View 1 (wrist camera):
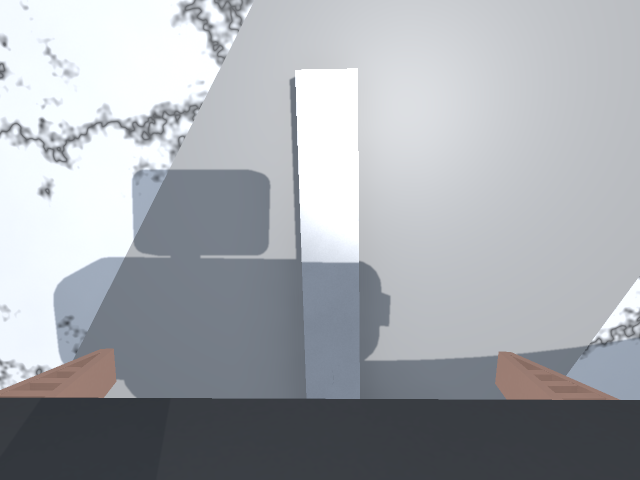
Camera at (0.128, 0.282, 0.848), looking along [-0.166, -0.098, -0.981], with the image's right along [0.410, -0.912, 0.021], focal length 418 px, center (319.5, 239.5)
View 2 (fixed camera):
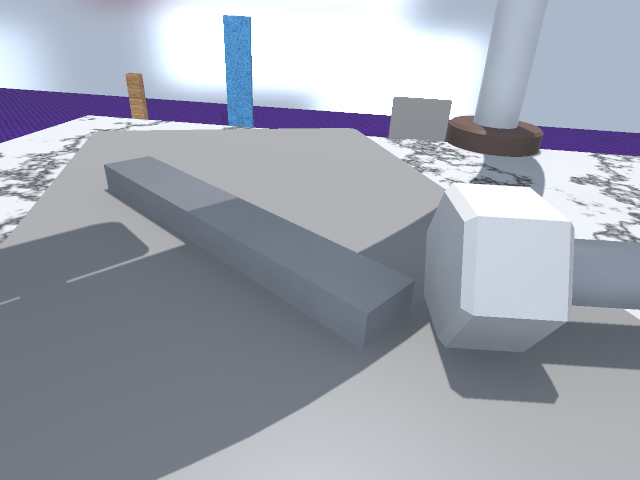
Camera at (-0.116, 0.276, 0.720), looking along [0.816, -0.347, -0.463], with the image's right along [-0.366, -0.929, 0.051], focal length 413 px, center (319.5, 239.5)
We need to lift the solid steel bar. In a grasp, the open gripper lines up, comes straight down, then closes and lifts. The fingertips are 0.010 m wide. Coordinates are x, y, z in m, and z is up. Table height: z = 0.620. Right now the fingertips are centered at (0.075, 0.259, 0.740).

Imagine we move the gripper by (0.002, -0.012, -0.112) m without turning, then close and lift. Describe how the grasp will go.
It's held firmly, and lifts cleanly.

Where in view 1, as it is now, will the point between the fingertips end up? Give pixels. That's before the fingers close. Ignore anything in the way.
(331, 270)

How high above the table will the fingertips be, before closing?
0.008 m

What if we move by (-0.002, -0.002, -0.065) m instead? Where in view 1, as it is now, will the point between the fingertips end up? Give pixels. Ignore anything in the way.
(311, 299)

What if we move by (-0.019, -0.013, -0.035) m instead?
(319, 377)

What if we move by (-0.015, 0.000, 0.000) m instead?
(286, 411)

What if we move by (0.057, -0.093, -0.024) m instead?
(630, 290)

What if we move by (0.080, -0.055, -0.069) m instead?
(505, 174)

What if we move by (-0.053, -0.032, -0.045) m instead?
(327, 451)

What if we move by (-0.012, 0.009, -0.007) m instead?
(264, 380)
